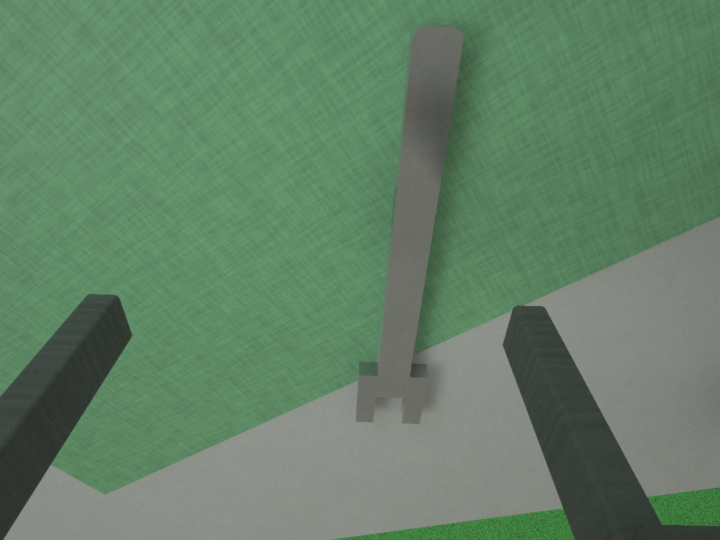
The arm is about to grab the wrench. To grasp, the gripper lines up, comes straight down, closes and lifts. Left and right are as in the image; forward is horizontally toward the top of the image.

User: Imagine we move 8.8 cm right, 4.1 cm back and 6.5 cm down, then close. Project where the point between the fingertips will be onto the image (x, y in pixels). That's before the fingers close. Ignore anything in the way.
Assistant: (531, 297)

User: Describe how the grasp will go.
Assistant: A finger hits the wrench on the way in.
